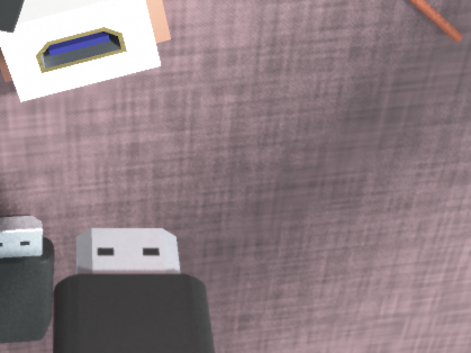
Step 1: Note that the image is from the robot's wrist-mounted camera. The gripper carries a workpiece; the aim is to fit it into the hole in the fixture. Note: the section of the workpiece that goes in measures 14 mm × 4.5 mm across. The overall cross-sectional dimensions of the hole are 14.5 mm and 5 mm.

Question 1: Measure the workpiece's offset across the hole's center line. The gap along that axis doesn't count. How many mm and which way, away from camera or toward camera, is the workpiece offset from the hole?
0.8 mm toward the camera.

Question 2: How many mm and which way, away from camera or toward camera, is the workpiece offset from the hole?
0.8 mm toward the camera.

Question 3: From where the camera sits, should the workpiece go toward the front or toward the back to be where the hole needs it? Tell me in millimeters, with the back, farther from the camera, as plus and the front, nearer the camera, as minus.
+0.8 mm

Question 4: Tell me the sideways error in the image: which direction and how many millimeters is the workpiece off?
Right, 1.5 mm

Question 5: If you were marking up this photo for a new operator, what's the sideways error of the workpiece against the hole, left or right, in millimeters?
Right, 1.5 mm

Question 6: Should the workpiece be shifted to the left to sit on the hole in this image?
Yes

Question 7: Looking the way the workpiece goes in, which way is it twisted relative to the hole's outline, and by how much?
Clockwise, 14°

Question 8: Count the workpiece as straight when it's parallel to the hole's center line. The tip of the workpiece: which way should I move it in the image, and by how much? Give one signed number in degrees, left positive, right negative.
6°

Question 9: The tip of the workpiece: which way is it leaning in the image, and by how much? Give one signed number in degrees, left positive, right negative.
-6°
